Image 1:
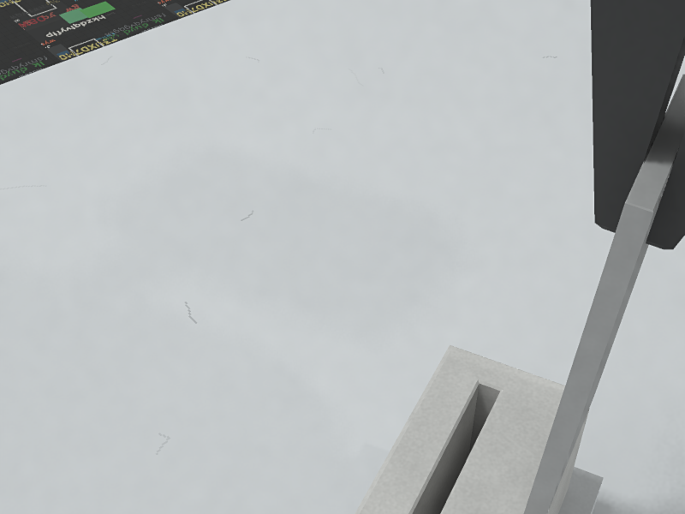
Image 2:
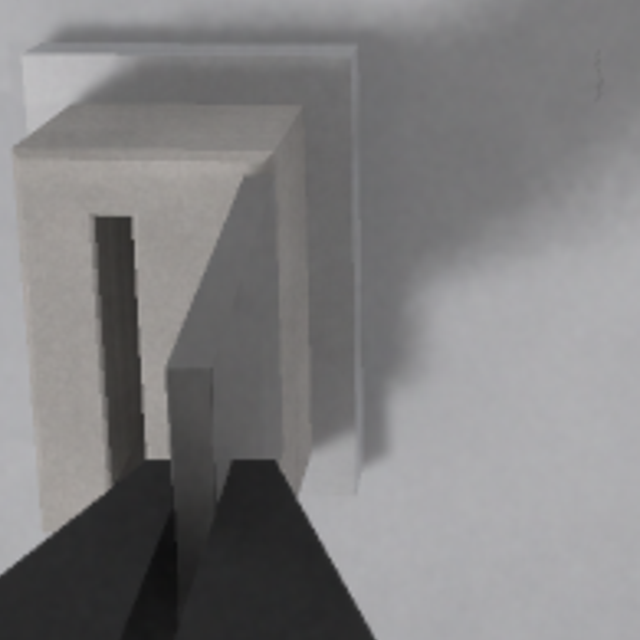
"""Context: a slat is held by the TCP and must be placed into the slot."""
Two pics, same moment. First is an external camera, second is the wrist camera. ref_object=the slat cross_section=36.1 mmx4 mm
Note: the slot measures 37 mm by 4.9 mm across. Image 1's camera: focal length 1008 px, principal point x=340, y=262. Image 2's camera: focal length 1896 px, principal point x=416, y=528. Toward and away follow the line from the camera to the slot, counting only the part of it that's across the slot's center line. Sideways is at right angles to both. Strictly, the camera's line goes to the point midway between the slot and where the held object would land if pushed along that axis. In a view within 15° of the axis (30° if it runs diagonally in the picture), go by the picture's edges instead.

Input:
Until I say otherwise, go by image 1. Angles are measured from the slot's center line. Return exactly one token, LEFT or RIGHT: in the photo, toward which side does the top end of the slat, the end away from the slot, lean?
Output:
RIGHT

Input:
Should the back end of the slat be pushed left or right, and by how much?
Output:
Left, 3°

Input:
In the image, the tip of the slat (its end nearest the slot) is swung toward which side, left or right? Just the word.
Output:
left

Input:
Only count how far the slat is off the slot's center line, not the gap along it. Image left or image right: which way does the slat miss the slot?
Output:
Image right
